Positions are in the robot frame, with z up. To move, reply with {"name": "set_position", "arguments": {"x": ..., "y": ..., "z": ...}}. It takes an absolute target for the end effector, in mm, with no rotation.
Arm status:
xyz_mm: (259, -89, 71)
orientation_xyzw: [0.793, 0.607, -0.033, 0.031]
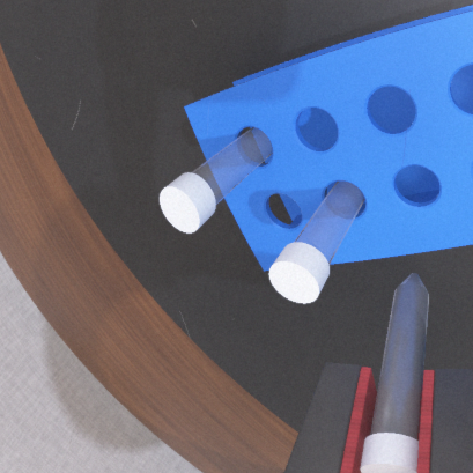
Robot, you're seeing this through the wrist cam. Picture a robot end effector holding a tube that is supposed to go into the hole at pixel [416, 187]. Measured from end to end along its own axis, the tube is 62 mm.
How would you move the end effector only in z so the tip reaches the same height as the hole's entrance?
{"name": "set_position", "arguments": {"x": 259, "y": -89, "z": 70}}
